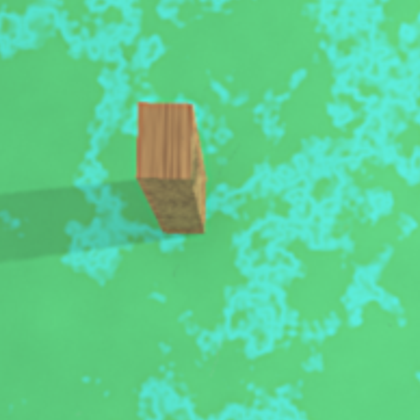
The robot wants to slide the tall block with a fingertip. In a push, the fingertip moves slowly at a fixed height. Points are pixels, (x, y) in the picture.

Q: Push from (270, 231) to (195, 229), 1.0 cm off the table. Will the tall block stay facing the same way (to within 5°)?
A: No.
